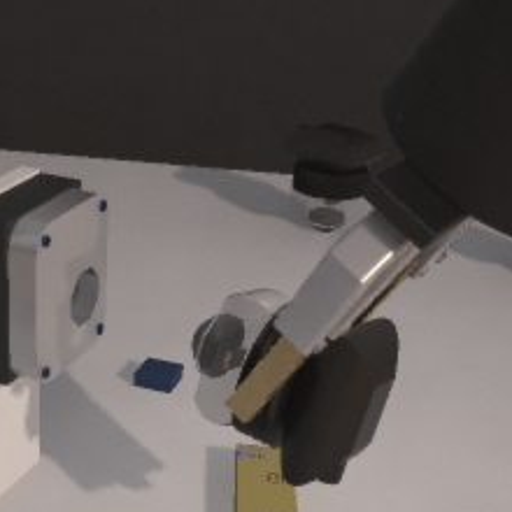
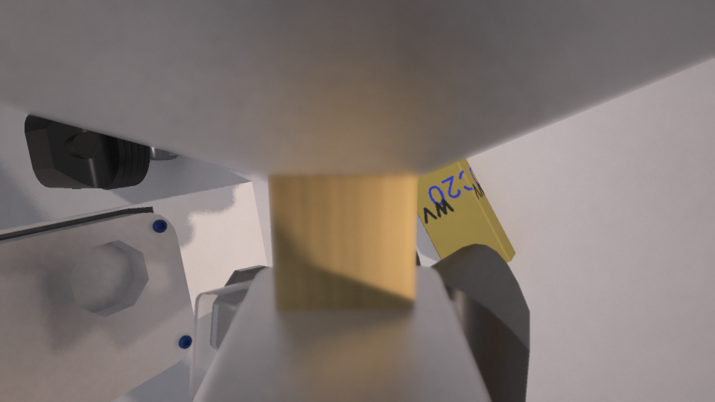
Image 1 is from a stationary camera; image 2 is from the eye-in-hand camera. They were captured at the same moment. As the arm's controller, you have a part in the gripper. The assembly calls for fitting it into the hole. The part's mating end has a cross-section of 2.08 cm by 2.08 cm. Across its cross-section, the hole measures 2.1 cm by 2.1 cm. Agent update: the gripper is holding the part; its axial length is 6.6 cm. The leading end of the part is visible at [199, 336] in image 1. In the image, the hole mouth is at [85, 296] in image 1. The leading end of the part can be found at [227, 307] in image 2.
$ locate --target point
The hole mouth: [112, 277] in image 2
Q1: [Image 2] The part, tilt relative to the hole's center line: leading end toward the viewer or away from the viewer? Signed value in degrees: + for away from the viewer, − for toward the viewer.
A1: -11
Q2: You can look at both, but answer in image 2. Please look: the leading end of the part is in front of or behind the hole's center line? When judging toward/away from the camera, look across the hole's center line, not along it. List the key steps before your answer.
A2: Image 2: leading end at [227, 307], hole at [112, 277]
Image 1: leading end at [199, 336], hole at [85, 296]
Let g be the gap along the axis, d the offset away from image 2's camera, and s the offset downward in image 2
s ≈ 4.1 mm
In image 2 it looks 25.0 mm out along the axis: 0.44 g + 0.9 d - 0.03 s = 25.0
In image 1 it looks 41.6 mm out along the axis: 0.9 g - 0.01 d - 0.43 s = 41.6
Solving: g = 48.2 mm, d = 4.3 mm
=> Behind
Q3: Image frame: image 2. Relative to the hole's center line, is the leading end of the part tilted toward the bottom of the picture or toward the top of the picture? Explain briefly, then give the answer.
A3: Leading end at [227, 307]
50 mm back along its center line: [434, 357]
If it were straight, that would be at [421, 334]
The difference has a component of 23.5 px toward the bottom of the picture
At about 5.9 px/mm, that's 23.5 / 5.9 = 4.0 mm
Its back end leans asin(4.0 / 50) = 5° that way, so its leading end points toward the top of the picture
=> Up
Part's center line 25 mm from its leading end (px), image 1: [262, 365]
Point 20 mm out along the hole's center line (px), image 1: [134, 308]
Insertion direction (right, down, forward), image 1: [-0.88, -0.23, 0.42]
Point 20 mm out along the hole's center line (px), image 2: [149, 281]
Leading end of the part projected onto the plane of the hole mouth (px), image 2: [123, 293]
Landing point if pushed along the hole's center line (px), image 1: [77, 307]
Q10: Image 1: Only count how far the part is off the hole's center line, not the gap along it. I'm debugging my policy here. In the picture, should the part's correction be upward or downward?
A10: Upward
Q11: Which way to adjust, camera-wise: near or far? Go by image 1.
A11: Far.
